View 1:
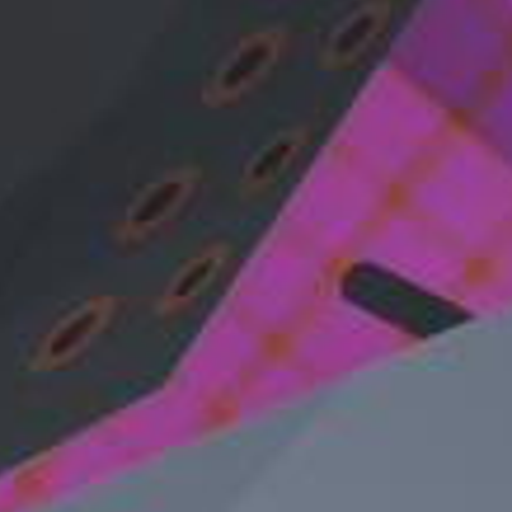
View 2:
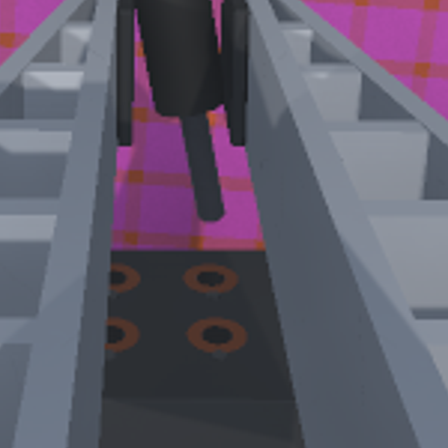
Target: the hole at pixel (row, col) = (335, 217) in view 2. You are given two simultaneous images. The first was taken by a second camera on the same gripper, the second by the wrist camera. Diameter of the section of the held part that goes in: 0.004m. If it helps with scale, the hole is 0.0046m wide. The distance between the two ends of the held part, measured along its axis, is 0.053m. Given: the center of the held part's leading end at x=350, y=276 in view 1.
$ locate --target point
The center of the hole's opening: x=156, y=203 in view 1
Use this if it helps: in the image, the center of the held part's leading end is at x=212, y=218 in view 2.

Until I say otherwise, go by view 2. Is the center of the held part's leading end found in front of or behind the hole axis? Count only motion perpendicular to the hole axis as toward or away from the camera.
Behind
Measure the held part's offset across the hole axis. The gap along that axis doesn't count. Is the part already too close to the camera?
No
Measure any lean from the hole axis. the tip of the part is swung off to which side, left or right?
right
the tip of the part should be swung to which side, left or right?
left
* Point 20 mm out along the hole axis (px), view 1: x=349, y=349
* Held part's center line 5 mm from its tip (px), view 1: x=400, y=302
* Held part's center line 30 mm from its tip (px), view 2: x=176, y=21
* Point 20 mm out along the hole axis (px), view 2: x=220, y=206
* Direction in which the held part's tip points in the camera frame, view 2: [0.18, 0.95, 0.25]
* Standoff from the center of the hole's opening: 14.3 mm
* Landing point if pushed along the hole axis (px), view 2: x=210, y=306
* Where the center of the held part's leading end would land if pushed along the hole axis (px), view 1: x=218, y=176
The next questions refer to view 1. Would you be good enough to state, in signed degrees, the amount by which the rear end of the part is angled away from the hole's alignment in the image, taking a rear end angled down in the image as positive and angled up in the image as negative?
-9°
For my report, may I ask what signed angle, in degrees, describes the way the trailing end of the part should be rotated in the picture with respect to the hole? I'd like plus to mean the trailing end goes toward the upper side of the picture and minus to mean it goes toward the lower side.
-9°
